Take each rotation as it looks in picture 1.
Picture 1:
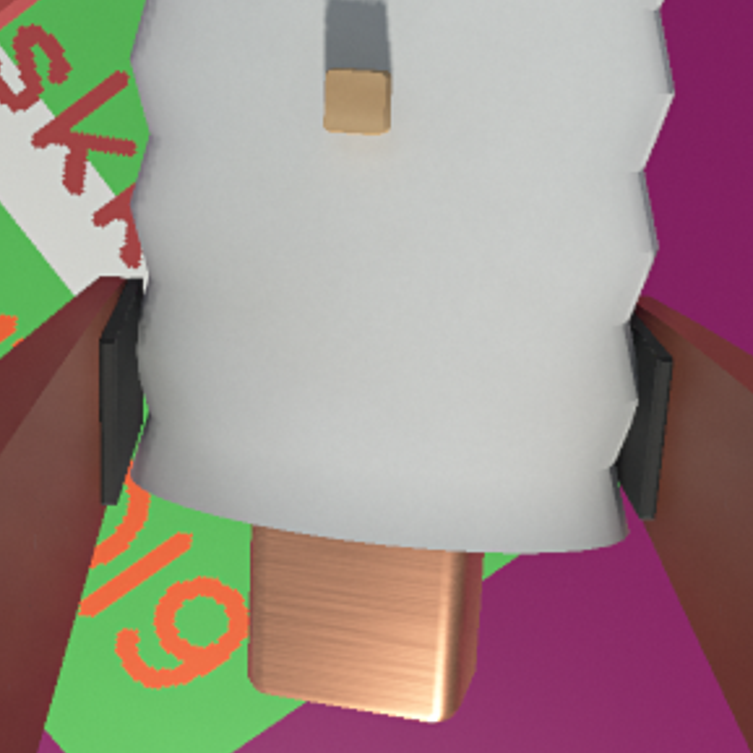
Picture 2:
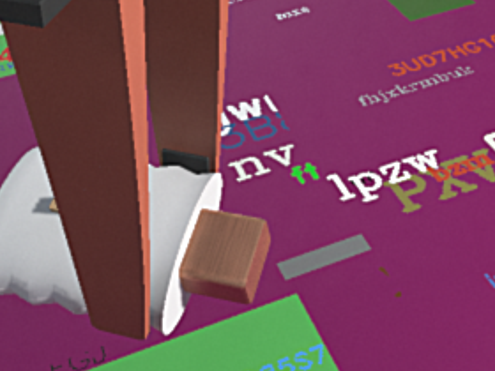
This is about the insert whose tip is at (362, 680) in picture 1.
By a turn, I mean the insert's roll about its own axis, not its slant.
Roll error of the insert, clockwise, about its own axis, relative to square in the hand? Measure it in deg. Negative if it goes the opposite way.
+17
